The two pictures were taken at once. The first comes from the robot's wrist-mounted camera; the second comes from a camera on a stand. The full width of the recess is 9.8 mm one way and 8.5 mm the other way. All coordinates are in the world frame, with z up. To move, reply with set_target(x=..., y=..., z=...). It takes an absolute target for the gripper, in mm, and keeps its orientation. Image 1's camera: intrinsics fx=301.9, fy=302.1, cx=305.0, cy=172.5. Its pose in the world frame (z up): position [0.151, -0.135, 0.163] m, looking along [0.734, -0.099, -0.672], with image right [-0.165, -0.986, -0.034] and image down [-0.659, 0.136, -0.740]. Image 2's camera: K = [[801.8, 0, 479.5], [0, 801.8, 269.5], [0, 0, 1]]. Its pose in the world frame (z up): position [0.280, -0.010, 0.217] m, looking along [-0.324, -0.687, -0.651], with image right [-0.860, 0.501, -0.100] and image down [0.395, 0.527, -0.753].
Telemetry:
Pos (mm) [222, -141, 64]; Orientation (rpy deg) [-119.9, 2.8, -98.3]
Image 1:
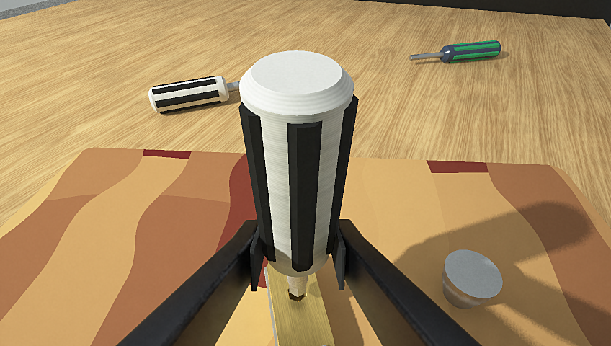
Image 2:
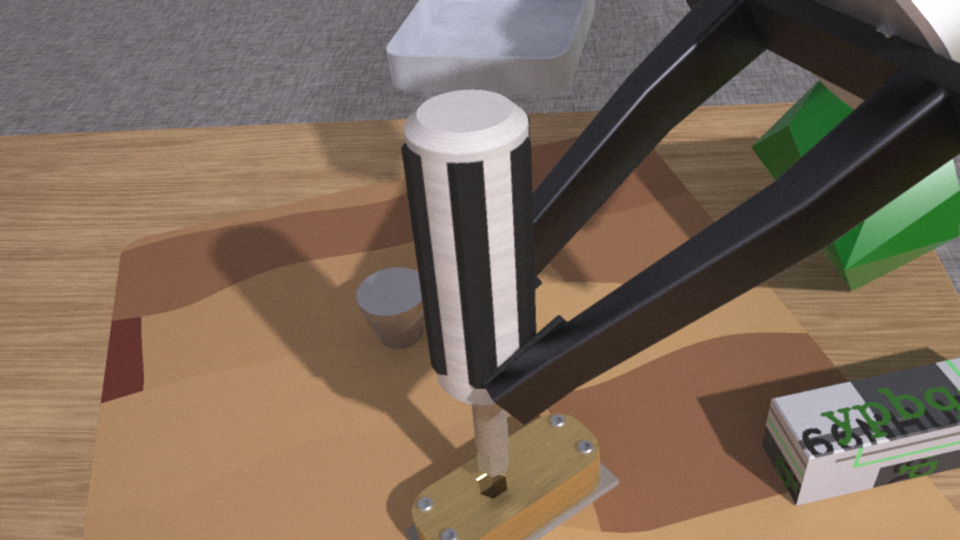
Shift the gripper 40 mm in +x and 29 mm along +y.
set_target(x=262, y=-112, z=64)
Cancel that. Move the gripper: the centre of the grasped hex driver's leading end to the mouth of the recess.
set_target(x=224, y=-140, z=57)
